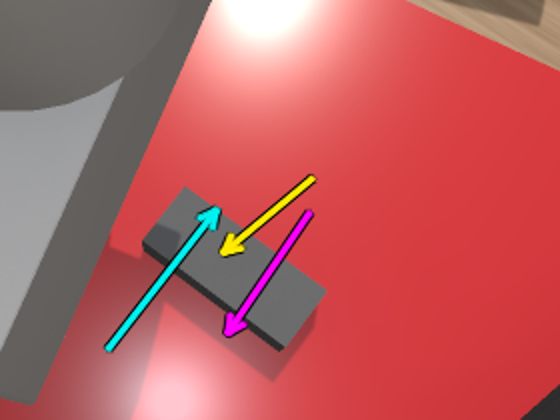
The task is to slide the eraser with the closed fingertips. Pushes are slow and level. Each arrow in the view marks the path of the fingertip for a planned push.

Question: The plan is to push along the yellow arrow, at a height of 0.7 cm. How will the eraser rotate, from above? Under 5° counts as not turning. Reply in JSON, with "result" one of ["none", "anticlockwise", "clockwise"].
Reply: {"result": "anticlockwise"}
